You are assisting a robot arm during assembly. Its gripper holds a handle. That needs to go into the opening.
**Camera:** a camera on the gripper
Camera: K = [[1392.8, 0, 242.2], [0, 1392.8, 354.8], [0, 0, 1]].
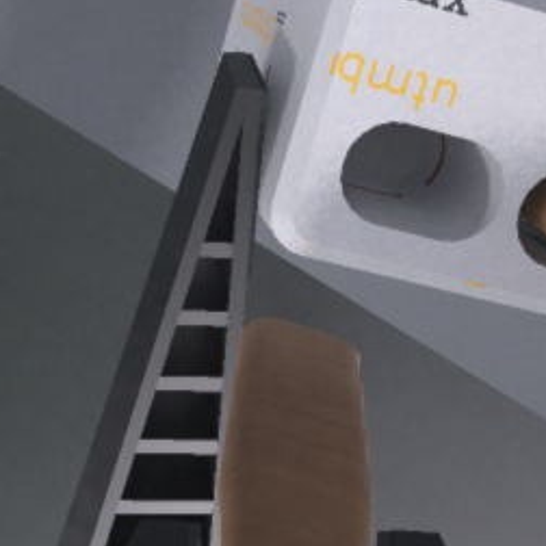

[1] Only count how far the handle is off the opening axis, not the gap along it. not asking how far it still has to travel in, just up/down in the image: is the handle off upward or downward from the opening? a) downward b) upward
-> a
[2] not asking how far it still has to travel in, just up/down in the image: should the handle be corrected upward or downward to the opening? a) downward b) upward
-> b
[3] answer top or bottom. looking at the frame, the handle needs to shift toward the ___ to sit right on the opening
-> top
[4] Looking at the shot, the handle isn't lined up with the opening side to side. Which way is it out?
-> Left
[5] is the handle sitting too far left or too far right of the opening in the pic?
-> too far left
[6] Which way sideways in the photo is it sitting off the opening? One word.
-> left
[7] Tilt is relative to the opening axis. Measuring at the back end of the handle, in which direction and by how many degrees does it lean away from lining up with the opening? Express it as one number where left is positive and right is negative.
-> +12°
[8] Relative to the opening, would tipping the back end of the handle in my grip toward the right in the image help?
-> Yes
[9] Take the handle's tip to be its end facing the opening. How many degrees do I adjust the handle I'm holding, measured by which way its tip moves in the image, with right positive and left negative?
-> -12°
